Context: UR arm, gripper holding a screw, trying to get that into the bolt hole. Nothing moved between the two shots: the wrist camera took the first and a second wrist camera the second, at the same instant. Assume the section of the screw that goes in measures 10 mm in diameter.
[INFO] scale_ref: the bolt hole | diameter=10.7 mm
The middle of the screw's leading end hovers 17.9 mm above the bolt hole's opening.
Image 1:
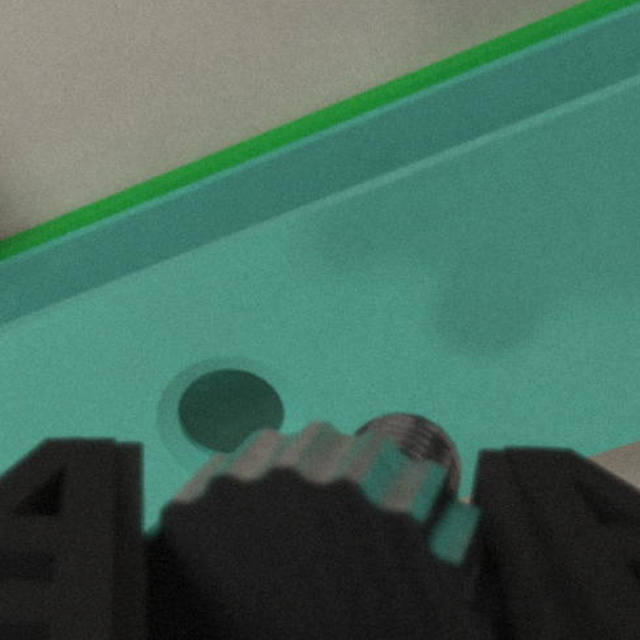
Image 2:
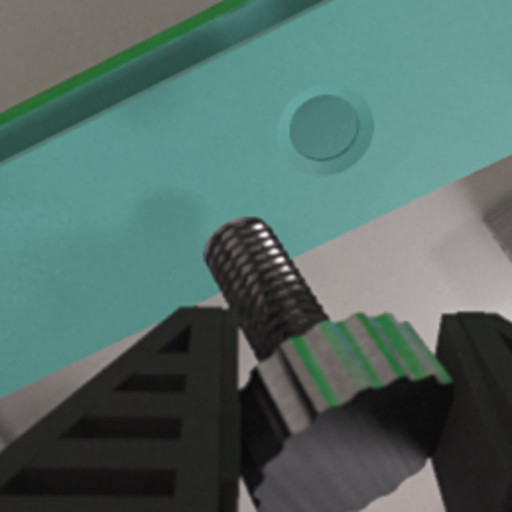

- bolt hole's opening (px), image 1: (230, 421)
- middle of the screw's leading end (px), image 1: (404, 466)
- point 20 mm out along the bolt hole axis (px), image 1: (220, 549)
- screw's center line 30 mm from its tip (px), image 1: (312, 627)
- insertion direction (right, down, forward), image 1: [0.06, -0.44, 0.90]
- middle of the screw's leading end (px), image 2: (237, 243)
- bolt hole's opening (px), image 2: (325, 131)
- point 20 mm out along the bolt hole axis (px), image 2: (358, 191)
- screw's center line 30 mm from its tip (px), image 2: (345, 427)
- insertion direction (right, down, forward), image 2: [-0.15, -0.45, 0.88]
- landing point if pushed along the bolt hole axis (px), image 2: (224, 184)
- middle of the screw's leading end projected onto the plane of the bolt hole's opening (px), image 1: (390, 358)
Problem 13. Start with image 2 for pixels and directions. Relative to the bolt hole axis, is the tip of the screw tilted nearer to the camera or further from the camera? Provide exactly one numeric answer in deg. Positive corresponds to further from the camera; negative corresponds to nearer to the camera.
-18
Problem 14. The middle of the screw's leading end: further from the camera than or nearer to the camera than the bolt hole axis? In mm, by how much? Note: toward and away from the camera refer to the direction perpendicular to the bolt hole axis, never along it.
further, 2.4 mm
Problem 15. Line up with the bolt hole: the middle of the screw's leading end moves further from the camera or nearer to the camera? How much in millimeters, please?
nearer, 2.4 mm
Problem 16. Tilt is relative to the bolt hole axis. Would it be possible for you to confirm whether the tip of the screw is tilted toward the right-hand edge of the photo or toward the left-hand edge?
It is tilted toward the left-hand edge.
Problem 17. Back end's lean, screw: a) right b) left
a
